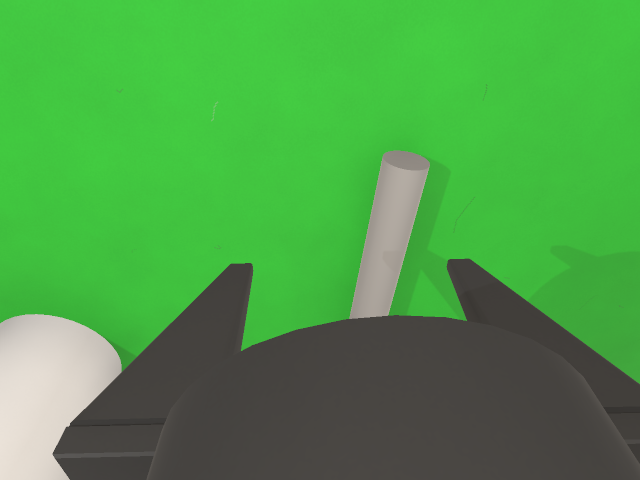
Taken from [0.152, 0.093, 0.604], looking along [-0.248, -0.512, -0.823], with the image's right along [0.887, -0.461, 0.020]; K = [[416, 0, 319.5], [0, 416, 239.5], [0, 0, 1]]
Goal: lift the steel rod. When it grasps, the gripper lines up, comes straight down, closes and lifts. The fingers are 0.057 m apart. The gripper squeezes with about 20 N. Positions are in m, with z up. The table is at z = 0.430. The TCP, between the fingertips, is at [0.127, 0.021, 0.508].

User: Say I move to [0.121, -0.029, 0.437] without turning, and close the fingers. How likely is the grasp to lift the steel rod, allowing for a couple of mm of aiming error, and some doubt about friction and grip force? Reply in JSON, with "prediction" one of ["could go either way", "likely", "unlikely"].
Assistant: {"prediction": "likely"}

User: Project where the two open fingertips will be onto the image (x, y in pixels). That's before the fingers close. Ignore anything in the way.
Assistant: [313, 252] and [427, 250]

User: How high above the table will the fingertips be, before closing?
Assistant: 0.007 m

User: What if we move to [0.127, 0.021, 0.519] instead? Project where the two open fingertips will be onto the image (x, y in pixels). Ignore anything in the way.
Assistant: [248, 292] and [458, 288]

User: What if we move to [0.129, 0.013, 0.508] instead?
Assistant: [273, 284] and [461, 280]

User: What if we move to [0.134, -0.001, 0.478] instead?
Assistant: [309, 253] and [460, 250]

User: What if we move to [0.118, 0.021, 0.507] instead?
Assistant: [225, 279] and [416, 275]

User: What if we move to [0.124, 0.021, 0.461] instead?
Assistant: [259, 195] and [406, 192]

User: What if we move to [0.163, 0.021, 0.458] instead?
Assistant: [349, 147] and [503, 145]

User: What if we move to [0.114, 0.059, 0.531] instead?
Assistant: [89, 237] and [363, 232]
